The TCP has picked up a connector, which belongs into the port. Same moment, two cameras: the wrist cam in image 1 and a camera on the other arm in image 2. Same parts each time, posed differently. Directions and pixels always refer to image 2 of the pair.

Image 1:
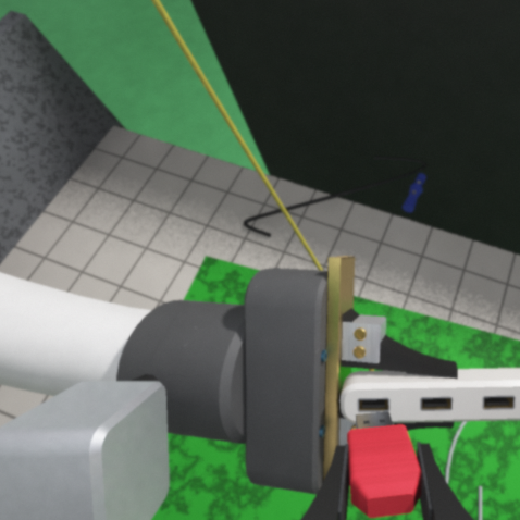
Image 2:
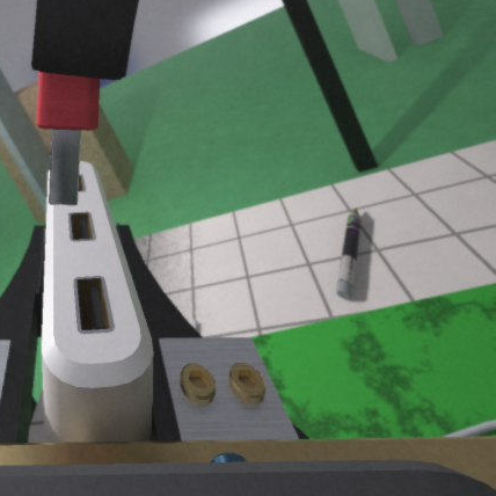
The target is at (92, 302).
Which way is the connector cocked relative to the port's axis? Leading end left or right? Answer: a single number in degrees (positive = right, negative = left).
-4
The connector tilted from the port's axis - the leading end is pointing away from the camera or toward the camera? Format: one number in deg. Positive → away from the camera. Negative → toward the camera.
-8
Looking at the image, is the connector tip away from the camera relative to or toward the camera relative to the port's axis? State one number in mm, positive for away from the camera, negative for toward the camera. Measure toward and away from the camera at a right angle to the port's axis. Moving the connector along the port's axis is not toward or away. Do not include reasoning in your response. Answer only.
-0.3
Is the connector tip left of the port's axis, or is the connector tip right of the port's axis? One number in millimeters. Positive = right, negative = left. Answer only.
-4.9
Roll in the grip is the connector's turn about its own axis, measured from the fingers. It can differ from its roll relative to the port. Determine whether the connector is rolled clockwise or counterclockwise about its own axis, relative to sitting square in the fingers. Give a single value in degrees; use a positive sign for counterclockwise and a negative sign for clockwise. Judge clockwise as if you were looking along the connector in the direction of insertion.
0

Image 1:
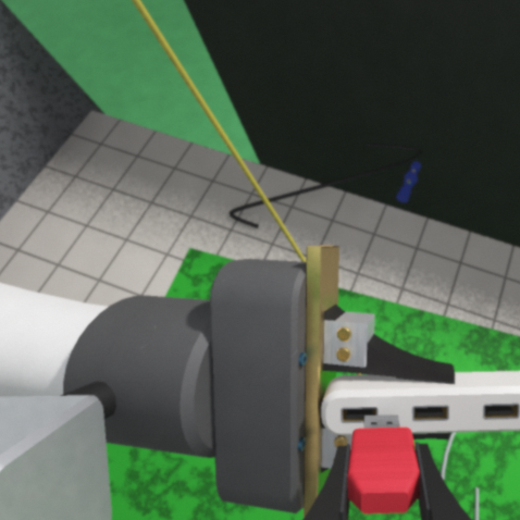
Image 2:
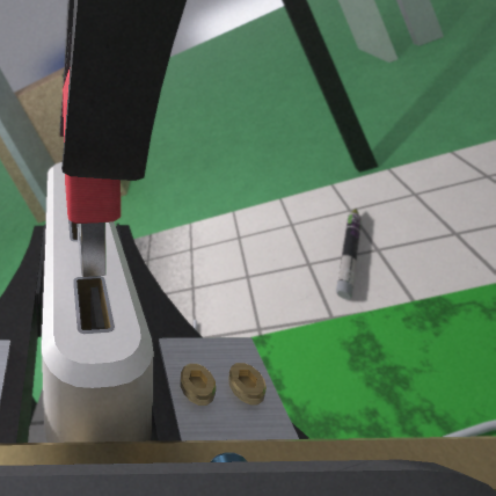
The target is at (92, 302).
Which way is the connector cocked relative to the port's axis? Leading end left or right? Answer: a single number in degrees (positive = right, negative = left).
0
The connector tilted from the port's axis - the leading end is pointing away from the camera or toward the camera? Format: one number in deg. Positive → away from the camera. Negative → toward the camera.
0
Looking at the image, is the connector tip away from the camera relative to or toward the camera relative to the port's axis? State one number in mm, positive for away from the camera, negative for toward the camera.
8.0
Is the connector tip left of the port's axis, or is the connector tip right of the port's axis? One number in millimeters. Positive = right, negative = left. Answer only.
-0.2
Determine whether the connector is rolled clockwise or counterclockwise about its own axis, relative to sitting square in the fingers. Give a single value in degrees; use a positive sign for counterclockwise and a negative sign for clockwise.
0

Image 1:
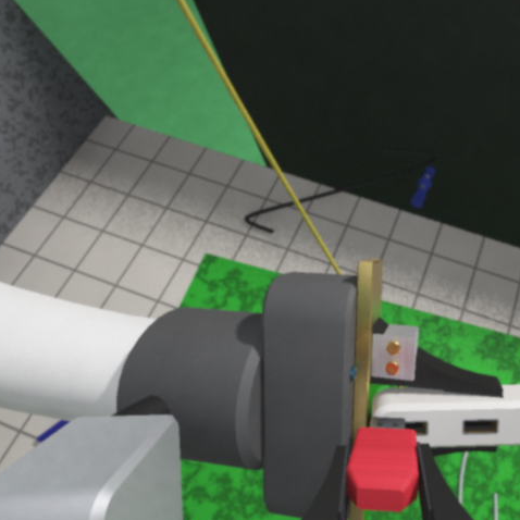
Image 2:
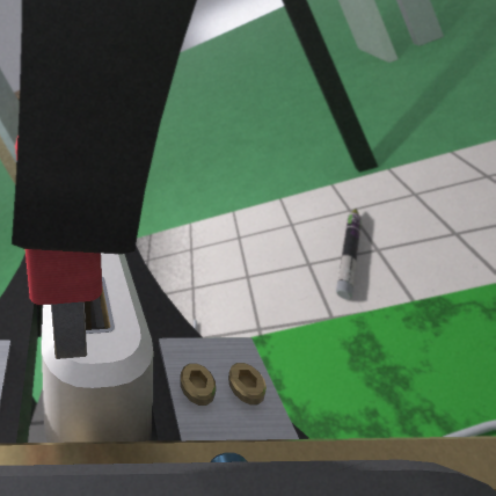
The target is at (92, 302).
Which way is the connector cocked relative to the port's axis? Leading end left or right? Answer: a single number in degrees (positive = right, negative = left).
2
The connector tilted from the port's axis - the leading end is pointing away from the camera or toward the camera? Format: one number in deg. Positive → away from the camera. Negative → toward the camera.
5
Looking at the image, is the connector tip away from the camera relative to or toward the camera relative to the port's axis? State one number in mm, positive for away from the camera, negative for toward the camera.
-8.3
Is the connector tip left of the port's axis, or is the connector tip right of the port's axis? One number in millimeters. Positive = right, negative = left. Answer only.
-3.7
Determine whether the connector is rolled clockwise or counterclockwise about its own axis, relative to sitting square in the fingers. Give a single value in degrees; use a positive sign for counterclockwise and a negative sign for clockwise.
-1

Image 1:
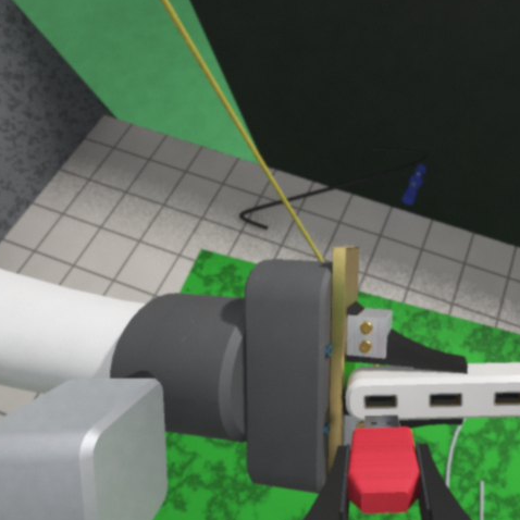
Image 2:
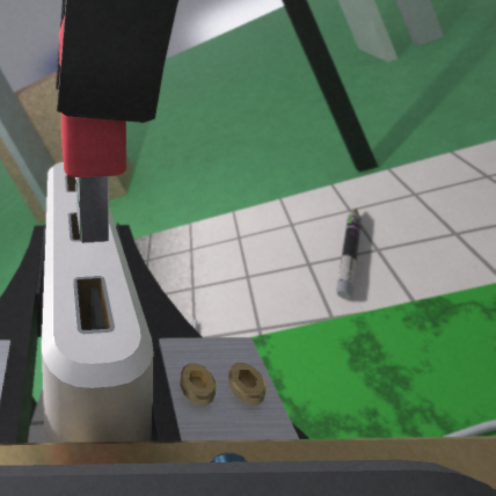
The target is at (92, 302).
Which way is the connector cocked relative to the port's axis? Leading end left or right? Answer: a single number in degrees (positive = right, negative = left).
0
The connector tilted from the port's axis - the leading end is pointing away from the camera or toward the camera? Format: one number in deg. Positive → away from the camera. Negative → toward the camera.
0
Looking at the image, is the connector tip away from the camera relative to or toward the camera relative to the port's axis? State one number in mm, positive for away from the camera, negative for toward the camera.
0.0
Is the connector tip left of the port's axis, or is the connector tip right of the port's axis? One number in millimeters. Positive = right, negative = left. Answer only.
0.0
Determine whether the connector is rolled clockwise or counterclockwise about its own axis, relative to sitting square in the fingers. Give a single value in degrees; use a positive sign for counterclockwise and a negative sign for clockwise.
0

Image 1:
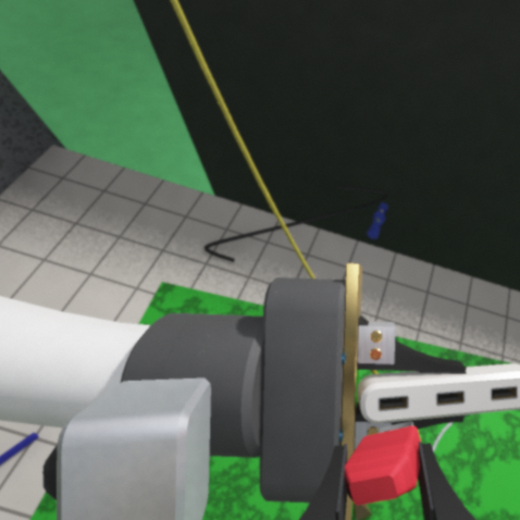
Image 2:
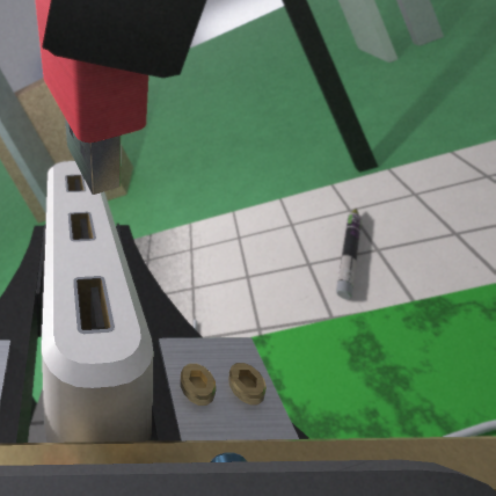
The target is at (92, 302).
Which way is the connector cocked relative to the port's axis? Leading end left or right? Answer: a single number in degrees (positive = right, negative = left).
1
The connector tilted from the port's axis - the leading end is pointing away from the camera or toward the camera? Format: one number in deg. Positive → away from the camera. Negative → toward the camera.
22
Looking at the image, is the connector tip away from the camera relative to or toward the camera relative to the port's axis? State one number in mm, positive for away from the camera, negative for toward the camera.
-3.9
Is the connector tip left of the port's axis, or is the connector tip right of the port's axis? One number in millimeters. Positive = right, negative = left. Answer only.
0.3
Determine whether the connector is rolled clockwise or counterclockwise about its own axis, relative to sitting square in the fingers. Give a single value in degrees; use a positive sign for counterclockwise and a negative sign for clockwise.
15

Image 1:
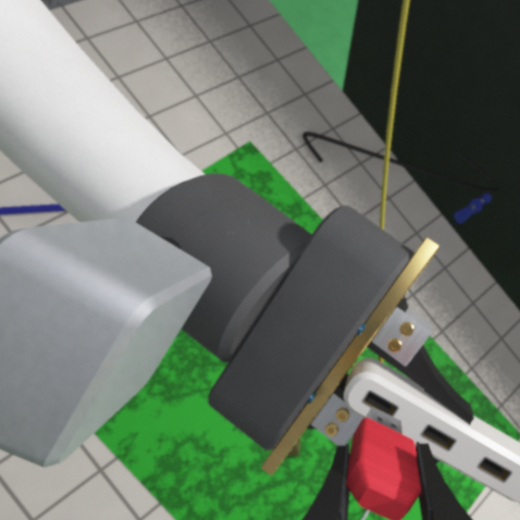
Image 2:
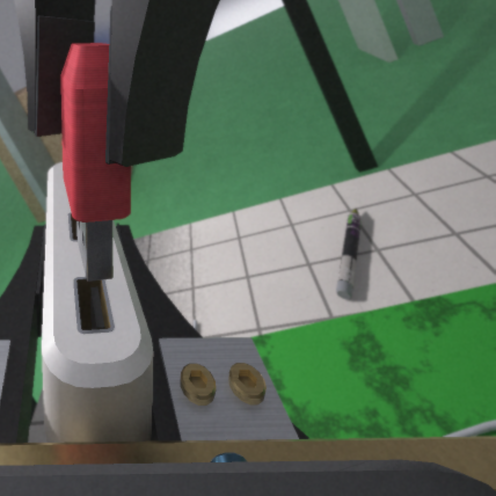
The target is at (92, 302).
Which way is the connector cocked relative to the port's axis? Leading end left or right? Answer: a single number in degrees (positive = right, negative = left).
0
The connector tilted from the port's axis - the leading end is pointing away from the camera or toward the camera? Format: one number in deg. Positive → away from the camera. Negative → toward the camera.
0
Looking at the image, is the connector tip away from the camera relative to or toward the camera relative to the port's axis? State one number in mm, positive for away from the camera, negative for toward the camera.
1.9
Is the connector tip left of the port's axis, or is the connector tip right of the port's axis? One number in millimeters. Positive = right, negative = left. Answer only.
0.4
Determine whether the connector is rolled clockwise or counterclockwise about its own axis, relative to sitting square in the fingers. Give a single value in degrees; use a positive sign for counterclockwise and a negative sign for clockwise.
-29
